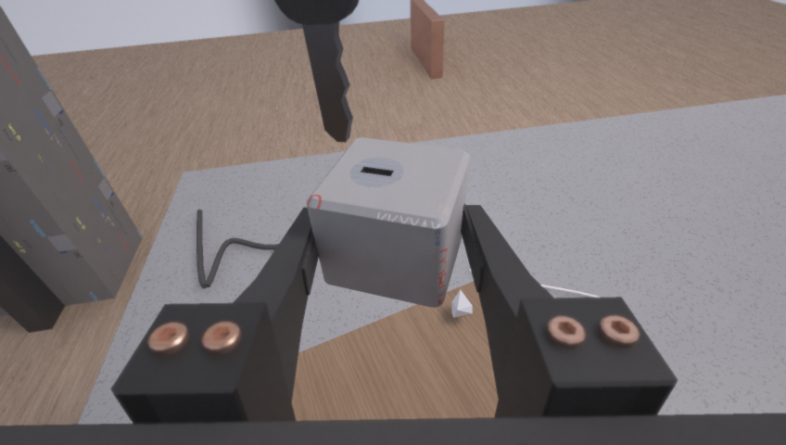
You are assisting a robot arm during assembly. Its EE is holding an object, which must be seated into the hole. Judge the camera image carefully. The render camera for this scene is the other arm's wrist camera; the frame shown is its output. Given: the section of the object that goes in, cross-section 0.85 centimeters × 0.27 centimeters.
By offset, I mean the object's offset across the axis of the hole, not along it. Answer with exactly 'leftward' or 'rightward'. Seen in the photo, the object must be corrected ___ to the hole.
rightward

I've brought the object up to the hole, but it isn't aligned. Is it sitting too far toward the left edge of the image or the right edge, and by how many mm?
The left edge, 7.9 mm

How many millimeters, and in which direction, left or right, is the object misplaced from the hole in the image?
7.9 mm, left

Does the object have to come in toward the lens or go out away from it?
in

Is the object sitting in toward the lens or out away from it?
out

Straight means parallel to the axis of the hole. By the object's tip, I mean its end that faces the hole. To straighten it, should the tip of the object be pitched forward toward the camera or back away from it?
The tip should be pitched back away from the camera.

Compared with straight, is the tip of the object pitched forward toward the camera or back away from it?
The tip is pitched forward toward the camera.

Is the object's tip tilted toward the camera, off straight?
Yes.

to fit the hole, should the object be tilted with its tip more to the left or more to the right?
left

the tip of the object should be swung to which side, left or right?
left

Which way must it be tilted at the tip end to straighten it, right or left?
left
